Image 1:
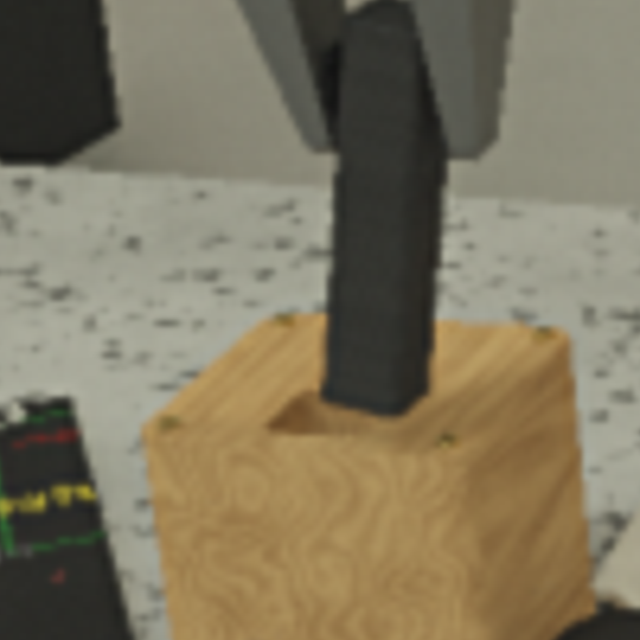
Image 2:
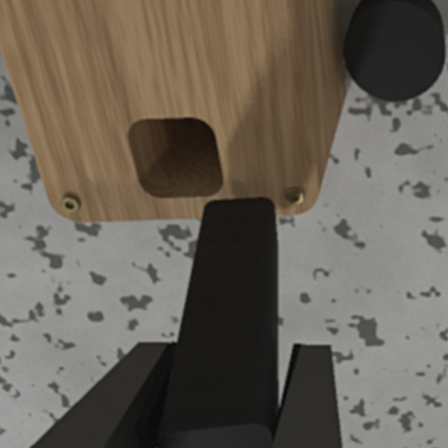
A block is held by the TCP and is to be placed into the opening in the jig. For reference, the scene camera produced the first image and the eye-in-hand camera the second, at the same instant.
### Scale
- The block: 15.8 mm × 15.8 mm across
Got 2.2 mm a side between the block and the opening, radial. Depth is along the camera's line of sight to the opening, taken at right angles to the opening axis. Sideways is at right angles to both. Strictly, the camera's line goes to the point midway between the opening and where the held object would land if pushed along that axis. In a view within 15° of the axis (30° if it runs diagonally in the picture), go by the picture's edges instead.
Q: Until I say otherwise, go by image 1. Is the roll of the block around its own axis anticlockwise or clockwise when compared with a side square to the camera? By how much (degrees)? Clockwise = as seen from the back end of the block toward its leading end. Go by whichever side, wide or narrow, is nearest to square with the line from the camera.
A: Unclear from this view: probably between 52° clockwise and 19° clockwise. I'd look again from closer, or from another side.
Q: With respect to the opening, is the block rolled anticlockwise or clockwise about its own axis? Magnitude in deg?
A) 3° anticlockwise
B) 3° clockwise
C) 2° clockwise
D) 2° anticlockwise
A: B
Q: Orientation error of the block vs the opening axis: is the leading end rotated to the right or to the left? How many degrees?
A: 9° left
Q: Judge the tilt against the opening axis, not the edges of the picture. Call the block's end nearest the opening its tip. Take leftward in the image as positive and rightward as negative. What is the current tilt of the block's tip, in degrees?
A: 9°
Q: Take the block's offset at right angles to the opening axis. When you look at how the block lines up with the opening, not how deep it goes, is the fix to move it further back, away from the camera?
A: Yes
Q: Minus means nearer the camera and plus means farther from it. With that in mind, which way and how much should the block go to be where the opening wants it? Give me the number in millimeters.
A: +19 mm
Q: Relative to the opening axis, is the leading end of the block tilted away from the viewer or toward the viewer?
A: Away
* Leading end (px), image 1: [375, 395]
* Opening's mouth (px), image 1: [331, 412]
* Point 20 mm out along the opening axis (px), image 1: [319, 310]
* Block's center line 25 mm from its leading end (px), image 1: [384, 264]
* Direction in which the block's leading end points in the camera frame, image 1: [-0.11, 0.91, 0.39]
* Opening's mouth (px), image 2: [176, 158]
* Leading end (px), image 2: [241, 228]
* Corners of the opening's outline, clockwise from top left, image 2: [123, 119], [212, 116], [226, 196], [142, 199]
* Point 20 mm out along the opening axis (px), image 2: [147, 198]
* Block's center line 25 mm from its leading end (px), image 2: [236, 289]
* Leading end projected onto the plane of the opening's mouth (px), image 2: [251, 207]
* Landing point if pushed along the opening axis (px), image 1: [381, 447]
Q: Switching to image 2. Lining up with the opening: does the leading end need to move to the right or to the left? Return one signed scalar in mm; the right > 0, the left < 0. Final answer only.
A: -20
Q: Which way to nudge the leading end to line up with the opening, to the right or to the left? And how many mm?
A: 20 mm left
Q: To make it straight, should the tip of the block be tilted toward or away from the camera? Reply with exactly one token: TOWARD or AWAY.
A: TOWARD
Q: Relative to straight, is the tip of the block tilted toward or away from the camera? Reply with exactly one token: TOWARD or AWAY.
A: AWAY
